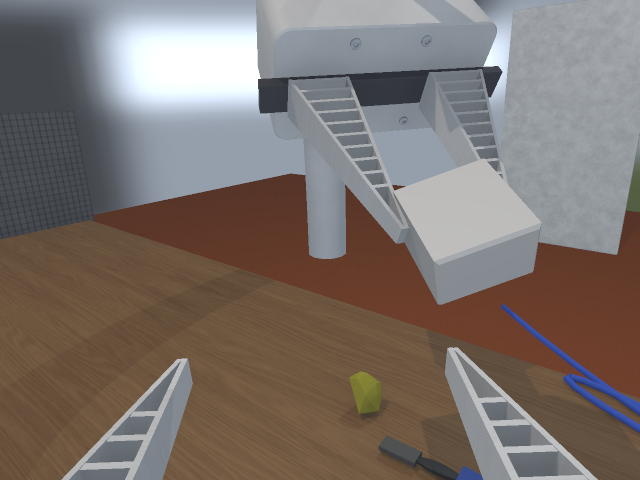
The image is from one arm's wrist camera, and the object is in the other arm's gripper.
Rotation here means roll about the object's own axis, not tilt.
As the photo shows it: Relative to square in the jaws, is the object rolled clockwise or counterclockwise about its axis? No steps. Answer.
counterclockwise

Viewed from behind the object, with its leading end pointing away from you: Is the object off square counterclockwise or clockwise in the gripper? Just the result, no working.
clockwise

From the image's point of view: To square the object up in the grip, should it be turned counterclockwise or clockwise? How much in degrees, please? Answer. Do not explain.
18 degrees clockwise

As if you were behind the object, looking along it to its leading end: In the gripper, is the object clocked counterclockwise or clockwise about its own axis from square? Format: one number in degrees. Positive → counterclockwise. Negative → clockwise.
-18
